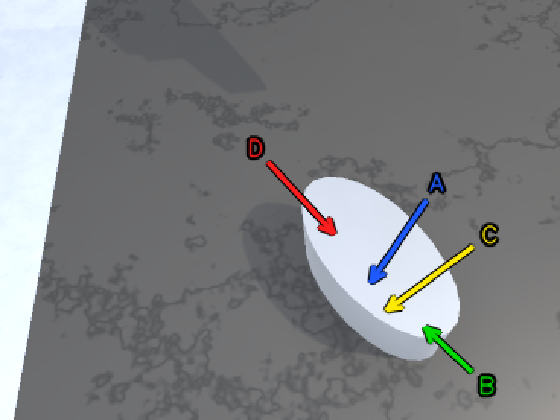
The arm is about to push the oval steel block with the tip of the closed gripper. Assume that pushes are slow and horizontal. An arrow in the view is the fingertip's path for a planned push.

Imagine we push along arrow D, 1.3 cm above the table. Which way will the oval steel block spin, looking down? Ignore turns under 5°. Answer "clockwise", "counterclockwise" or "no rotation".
no rotation
